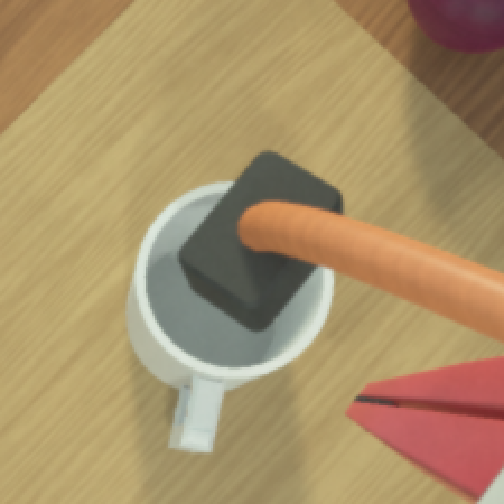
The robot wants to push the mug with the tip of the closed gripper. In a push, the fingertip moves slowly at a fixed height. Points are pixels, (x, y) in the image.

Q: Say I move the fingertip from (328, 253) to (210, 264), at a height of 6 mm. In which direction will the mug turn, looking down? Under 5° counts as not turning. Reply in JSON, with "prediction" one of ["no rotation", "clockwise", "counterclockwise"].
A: {"prediction": "counterclockwise"}
